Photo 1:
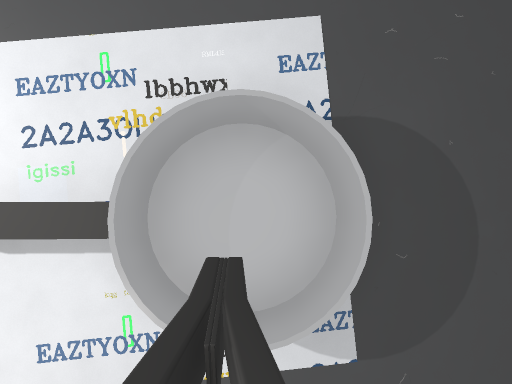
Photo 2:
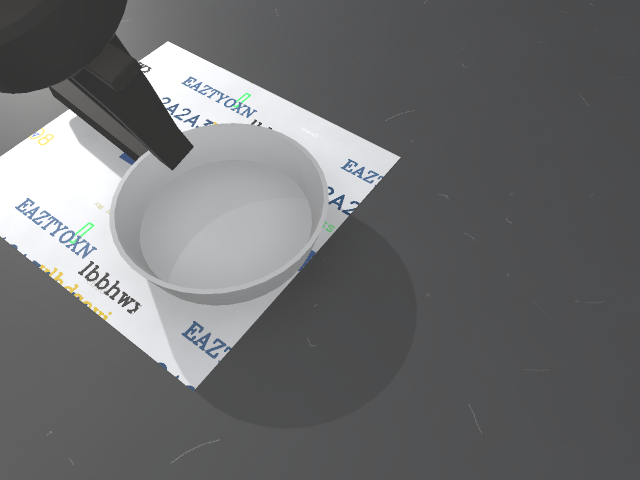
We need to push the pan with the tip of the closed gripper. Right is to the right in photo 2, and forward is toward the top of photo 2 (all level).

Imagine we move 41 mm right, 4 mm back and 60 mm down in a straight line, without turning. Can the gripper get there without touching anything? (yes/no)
yes
